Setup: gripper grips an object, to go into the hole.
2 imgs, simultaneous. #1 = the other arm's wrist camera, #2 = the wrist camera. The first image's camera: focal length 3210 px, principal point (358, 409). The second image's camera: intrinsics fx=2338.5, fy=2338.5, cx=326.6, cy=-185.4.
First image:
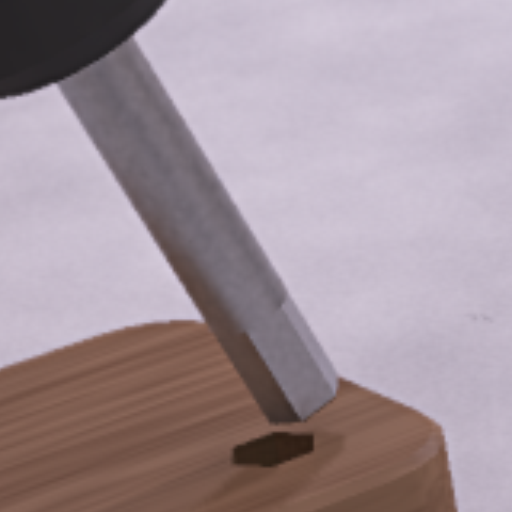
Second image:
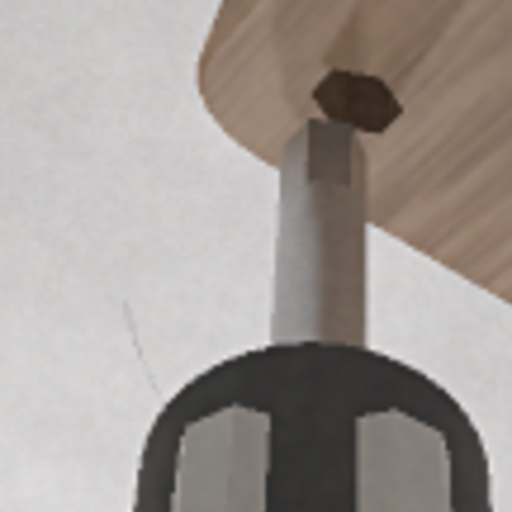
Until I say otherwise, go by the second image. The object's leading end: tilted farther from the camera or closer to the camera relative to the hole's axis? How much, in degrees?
Farther, 18°
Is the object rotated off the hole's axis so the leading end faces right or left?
Left
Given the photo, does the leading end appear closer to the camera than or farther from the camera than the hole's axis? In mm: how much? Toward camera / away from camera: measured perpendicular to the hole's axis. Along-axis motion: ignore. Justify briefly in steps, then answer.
The second image: leading end at (324, 149), hole at (356, 102)
The first image: leading end at (306, 403), hole at (273, 449)
Let g be the gap along the axis, d the offset away from the second image's camera, and s the offset to the right in the second image
s ≈ -1.3 mm
In the second image it looks 4.6 mm out along the axis: 0.75 g + 0.66 d = 4.6
In the first image it looks 3.5 mm across the axis (right is positive): 0.72 d - 0.69 s = 3.5
Solving: g = 3.0 mm, d = 3.6 mm
=> Farther, 3.6 mm
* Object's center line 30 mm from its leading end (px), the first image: (128, 115)
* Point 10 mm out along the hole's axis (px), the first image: (252, 339)
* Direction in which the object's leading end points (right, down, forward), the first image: [0.47, 0.77, 0.43]
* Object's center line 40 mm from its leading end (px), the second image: (314, 472)
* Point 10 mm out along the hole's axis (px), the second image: (328, 191)
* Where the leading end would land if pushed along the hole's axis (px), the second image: (333, 124)
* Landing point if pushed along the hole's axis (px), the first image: (312, 435)
